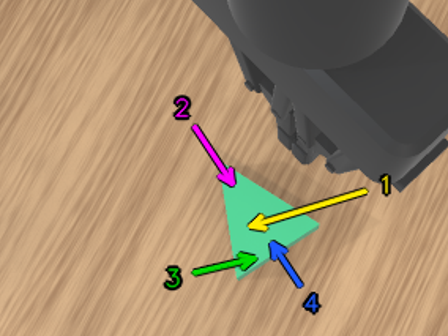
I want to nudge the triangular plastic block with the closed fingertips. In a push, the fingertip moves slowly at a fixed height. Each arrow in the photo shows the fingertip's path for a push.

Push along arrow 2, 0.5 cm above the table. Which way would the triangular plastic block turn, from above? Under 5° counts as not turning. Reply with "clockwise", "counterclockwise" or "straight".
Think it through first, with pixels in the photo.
The push goes from (194, 127) to (232, 183).
In the photo, it goes mostly down.
The center of mass is at (258, 223).
The push's line passes through the center of mass.
Pushing down, through the center of mass, slides it with almost no turn.
Answer: straight
